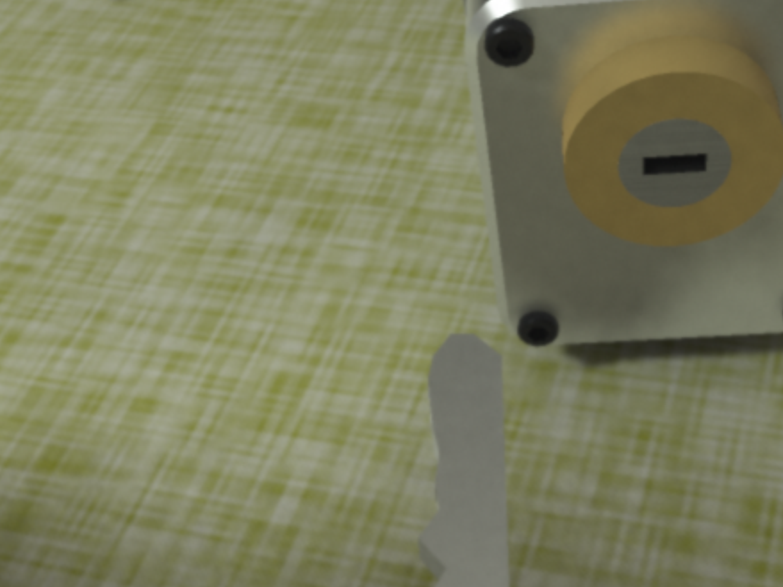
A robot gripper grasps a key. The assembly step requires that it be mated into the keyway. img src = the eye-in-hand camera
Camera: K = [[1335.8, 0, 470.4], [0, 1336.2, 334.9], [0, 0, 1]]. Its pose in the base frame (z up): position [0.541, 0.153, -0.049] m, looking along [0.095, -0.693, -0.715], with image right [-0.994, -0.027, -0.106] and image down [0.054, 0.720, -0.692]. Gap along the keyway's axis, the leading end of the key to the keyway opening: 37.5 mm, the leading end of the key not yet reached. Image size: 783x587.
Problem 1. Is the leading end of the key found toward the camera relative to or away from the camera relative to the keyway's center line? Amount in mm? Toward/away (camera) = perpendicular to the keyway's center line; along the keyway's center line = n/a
Toward, 10 mm

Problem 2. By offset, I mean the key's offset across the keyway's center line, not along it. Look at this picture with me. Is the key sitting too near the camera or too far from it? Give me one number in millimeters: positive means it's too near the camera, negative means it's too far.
+10 mm

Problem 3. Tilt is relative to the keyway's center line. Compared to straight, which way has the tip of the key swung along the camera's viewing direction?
Away from the camera

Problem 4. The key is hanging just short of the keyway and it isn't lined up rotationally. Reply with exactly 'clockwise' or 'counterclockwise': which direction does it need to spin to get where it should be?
counterclockwise

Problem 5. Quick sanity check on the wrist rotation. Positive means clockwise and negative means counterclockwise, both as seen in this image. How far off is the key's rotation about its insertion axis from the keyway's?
6°

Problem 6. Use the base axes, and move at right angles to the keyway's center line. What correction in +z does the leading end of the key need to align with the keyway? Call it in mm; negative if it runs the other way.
-11

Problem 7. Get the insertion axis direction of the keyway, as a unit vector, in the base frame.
[0.00, -1.00, 0.00]

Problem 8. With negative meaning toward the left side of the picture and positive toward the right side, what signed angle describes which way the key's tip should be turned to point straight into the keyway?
+2°

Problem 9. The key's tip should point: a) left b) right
b

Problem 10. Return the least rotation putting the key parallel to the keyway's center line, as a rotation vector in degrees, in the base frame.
[-5, 0, -2]
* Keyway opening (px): x=674, y=164
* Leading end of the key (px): x=462, y=344
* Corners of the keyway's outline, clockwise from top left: x=642, y=157, x=706, y=152, x=706, y=171, x=642, y=175
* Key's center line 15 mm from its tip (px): x=462, y=460
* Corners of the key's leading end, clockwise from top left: x=450, y=333, x=473, y=333, x=473, y=353, x=450, y=354
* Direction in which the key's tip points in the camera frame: [0.00, -0.66, 0.75]
